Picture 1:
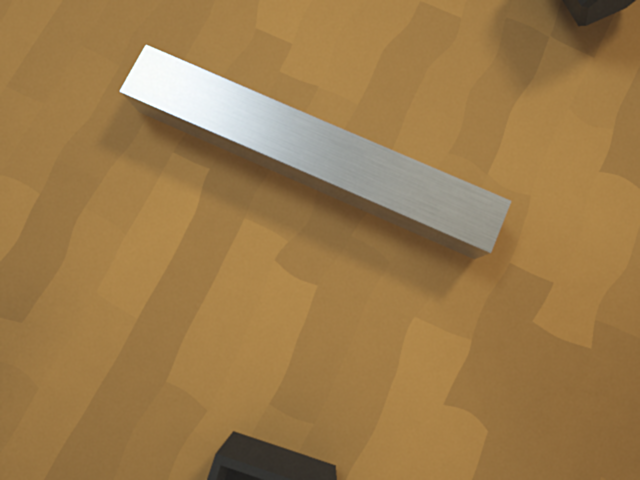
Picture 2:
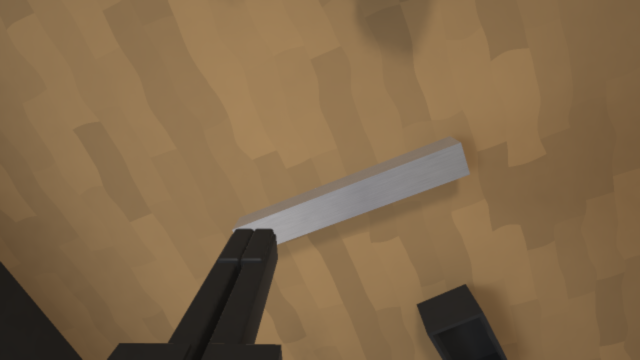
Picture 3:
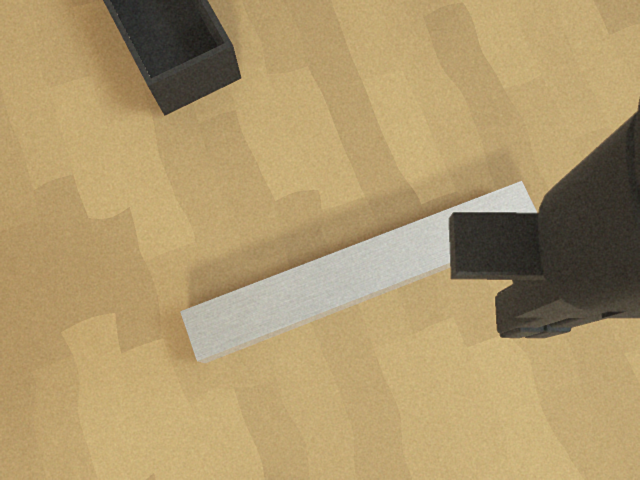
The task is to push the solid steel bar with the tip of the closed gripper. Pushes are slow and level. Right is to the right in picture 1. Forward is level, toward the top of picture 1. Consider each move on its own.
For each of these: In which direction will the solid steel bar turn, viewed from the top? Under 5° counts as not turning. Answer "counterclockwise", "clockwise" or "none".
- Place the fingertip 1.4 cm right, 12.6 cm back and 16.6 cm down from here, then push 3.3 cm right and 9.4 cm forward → counterclockwise
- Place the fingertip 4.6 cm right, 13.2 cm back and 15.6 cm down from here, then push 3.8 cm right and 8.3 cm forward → counterclockwise
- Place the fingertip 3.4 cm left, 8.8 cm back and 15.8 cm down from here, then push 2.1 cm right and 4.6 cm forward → clockwise
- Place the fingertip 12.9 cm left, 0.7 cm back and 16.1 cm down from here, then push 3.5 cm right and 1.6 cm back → none
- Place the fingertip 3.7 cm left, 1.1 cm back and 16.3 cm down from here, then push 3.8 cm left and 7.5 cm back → counterclockwise
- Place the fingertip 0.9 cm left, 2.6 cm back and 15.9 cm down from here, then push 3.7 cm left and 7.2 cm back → counterclockwise
